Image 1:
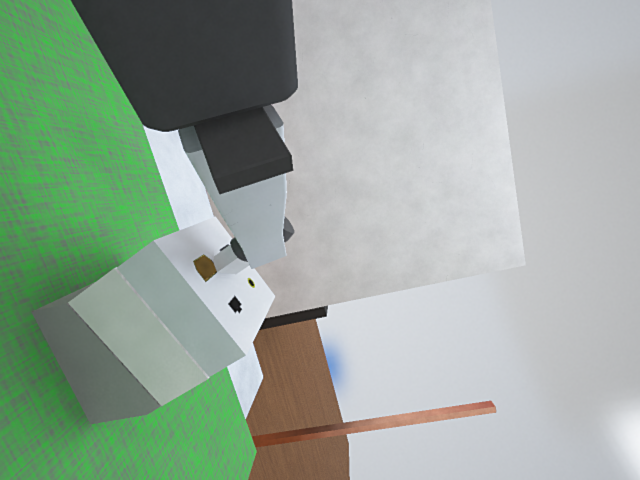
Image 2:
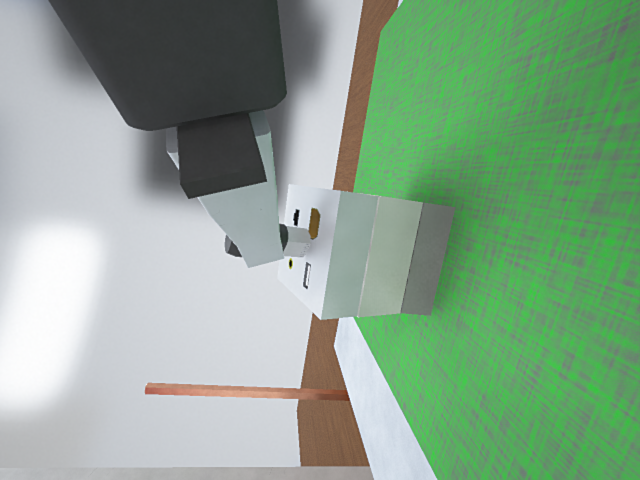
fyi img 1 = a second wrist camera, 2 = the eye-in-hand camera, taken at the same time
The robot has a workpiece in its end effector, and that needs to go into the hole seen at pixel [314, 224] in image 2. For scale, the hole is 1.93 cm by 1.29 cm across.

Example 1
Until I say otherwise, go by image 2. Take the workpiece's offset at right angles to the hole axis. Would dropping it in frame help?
No

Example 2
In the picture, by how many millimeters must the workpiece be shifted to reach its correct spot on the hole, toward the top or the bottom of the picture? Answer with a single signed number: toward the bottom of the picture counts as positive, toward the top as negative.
-14 mm

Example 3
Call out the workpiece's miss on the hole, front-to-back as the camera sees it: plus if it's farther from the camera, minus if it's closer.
+9 mm

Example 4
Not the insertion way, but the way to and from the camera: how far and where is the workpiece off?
9 mm too far from the camera

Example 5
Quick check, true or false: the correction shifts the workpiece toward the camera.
True

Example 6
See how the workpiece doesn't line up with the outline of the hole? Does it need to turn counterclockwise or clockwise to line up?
counterclockwise
